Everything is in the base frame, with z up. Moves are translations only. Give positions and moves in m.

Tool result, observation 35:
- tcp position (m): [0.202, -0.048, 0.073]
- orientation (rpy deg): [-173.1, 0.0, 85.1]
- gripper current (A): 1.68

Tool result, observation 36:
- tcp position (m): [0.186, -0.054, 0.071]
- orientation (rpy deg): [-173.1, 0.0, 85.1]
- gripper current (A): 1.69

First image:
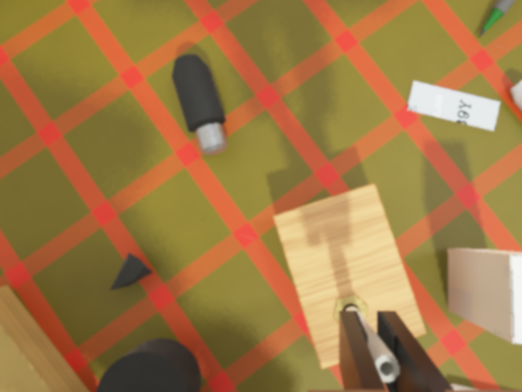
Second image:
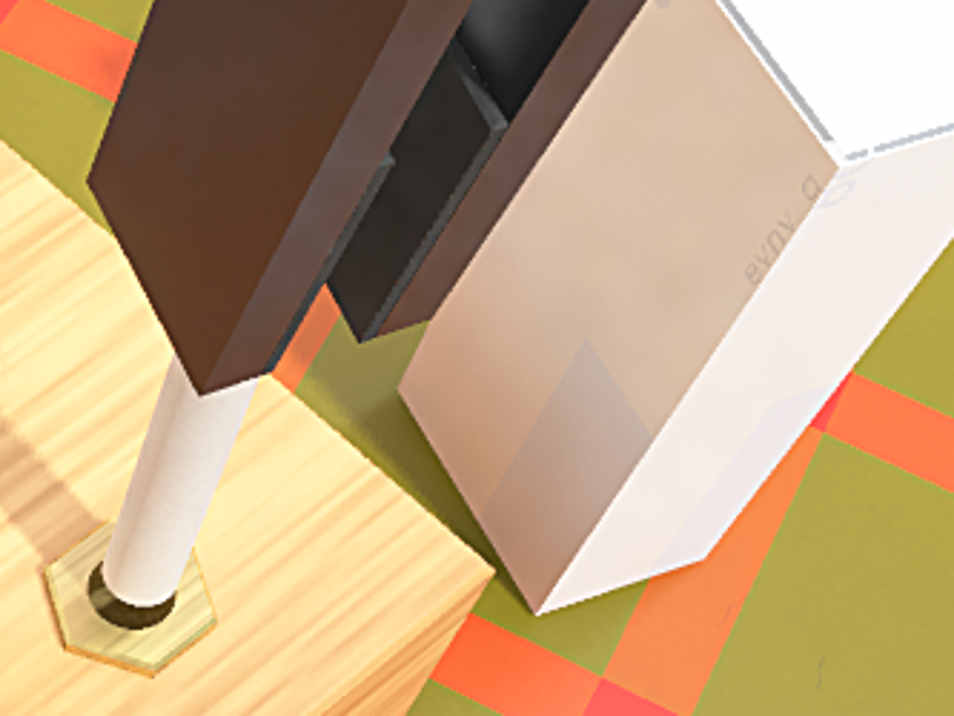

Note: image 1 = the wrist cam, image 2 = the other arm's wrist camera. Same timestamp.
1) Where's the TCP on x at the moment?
0.186 m
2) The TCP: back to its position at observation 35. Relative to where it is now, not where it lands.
[0.016, 0.006, 0.002]
